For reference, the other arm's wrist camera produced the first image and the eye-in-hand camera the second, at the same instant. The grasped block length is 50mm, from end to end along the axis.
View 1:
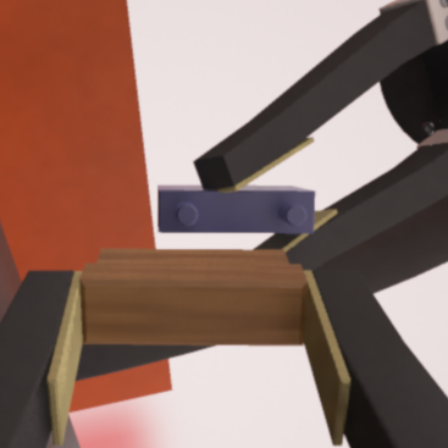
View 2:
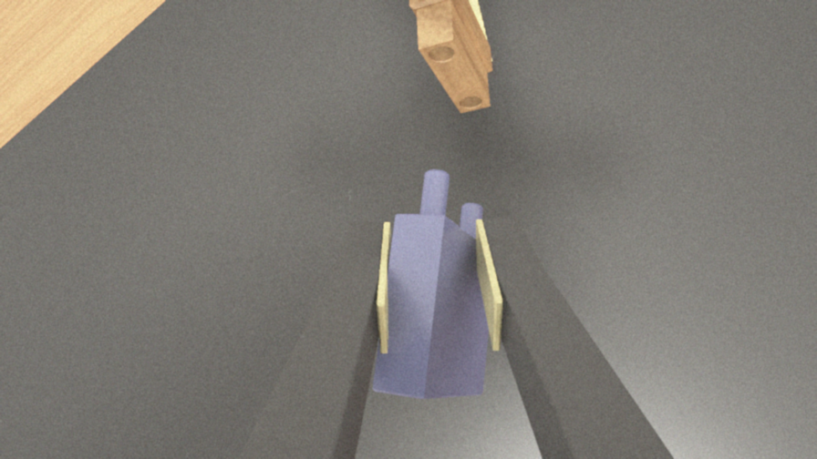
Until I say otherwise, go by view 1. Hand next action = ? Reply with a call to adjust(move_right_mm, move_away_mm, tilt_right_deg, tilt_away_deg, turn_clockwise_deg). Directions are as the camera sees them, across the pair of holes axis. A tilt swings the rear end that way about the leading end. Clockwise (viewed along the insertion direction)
adjust(-12.9, -0.5, 4, -10, 0)
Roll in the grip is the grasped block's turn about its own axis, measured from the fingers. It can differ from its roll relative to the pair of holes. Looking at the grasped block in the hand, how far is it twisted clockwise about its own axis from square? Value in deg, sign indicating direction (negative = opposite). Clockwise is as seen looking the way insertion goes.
-22
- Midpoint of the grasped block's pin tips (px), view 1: [241, 215]
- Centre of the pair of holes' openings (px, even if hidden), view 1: [192, 271]
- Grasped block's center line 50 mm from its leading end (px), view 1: [223, 203]
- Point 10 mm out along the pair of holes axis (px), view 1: [192, 256]
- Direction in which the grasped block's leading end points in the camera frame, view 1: [0.01, 0.18, -0.98]
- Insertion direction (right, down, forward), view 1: [-0.04, 0.36, -0.93]
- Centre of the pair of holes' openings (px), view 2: [457, 80]
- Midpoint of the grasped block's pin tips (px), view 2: [456, 190]
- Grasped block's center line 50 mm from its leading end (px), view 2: [434, 392]
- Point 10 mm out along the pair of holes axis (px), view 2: [459, 110]
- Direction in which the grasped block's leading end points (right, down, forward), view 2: [0.12, -0.97, 0.20]
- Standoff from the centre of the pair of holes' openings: 40.1 mm
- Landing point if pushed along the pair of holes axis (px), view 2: [447, 55]
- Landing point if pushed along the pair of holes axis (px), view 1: [253, 265]
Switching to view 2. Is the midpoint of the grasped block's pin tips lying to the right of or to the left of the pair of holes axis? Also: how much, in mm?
Left, 2.3 mm
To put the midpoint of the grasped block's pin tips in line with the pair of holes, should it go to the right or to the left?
Right
